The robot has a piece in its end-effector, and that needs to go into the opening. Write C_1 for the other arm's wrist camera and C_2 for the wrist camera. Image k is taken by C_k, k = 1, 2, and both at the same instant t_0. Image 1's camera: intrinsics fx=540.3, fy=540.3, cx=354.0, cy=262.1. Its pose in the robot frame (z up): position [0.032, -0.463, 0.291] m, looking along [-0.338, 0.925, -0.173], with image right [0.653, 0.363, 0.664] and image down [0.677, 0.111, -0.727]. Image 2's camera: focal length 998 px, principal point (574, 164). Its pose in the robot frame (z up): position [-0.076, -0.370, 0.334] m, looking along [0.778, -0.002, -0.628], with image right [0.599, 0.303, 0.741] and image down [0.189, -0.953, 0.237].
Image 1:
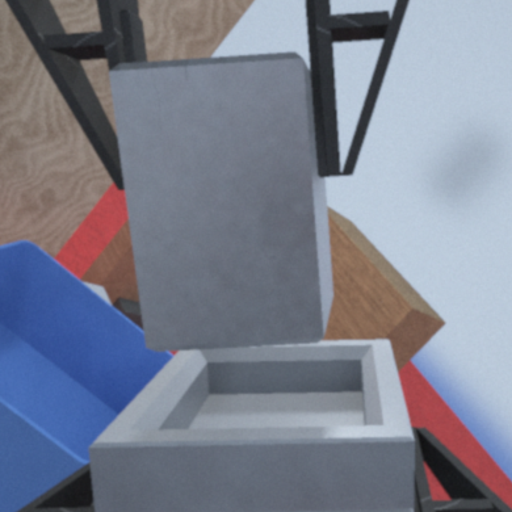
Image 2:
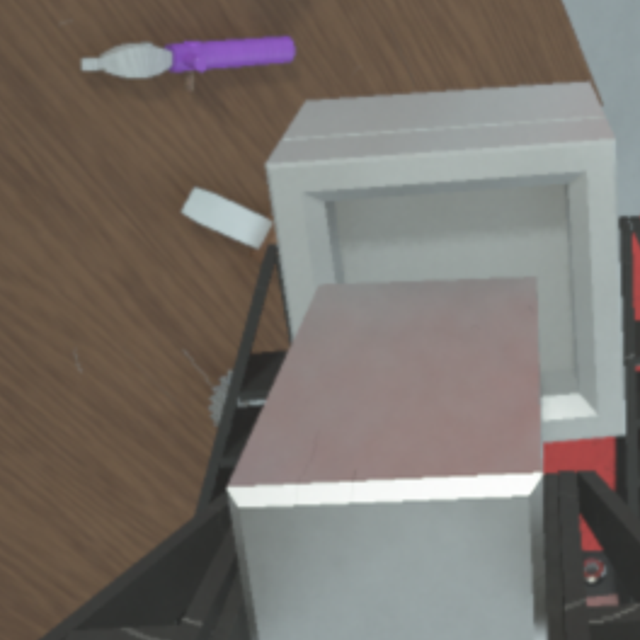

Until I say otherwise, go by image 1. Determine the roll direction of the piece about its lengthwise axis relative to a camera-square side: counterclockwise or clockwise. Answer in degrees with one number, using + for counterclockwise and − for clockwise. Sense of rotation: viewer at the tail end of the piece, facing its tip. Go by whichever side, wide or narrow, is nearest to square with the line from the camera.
-13
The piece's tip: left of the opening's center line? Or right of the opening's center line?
left
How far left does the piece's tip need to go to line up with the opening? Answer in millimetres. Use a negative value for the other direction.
-2.6
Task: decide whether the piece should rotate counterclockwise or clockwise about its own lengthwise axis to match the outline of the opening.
counterclockwise
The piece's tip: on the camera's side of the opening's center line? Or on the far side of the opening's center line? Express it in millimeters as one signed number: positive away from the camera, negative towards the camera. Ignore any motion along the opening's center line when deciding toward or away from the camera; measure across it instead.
-1.9
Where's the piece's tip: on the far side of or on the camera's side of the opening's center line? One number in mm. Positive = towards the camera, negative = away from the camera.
1.9
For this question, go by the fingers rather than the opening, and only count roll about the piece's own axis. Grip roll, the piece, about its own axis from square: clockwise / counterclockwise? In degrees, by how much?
0°
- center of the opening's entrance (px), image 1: (273, 379)
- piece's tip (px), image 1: (253, 324)
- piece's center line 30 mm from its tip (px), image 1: (232, 109)
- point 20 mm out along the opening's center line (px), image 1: (268, 248)
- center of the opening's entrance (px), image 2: (457, 309)
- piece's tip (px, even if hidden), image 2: (436, 371)
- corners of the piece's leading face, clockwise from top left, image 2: (330, 288), (528, 281), (534, 448), (348, 456)
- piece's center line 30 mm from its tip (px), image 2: (402, 570)
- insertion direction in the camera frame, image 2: [-0.09, -0.31, 0.94]
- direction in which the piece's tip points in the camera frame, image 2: [-0.05, -0.32, 0.95]
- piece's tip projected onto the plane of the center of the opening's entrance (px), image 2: (439, 329)
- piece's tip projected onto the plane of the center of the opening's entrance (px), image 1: (256, 385)
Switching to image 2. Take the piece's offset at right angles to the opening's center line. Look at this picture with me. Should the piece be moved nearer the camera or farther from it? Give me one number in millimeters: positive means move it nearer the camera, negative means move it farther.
+2.6 mm
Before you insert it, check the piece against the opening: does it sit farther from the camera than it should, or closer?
Farther
